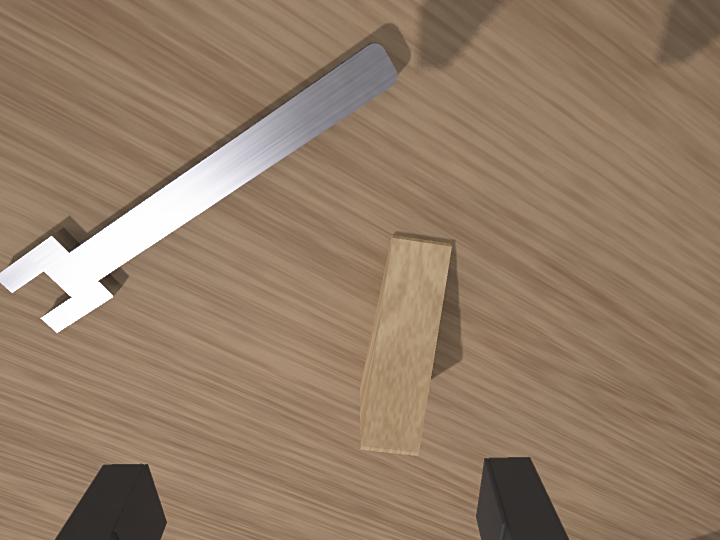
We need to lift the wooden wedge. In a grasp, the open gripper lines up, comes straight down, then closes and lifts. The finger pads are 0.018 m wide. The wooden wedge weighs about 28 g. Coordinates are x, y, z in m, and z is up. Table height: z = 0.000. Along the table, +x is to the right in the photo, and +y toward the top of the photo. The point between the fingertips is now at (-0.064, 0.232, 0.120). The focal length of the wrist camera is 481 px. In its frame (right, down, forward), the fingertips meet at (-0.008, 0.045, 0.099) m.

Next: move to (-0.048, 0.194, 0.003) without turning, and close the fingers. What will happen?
It's held firmly, and lifts cleanly.

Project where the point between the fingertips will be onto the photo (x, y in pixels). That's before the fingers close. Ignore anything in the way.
(375, 322)

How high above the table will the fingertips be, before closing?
0.003 m
